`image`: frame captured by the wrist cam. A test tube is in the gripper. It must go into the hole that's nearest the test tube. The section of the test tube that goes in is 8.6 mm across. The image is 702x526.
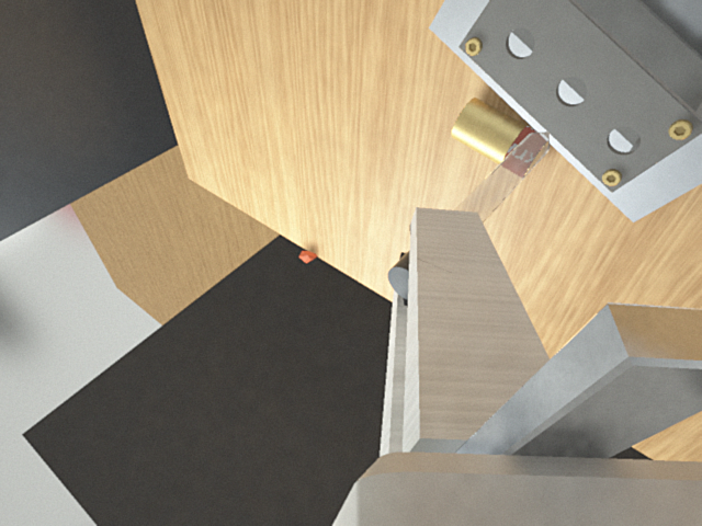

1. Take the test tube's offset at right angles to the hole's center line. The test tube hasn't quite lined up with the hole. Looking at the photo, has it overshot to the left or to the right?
It has overshot to the right.
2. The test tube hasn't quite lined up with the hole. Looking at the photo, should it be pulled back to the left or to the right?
It should be pulled back to the left.
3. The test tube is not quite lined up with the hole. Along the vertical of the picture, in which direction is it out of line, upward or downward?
Downward
